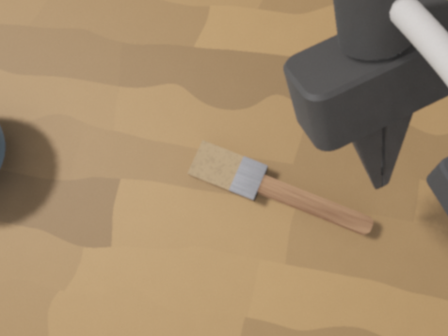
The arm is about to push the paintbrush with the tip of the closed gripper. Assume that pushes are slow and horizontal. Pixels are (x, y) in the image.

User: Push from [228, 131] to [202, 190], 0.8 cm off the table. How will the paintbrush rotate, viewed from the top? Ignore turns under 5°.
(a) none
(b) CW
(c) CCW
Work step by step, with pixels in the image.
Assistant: In the image, it goes mostly down.
The center of mass is at [267, 186].
The push's line passes left of the center of mass.
Pushing down, left of the center of mass, turns it counterclockwise.
Answer: c
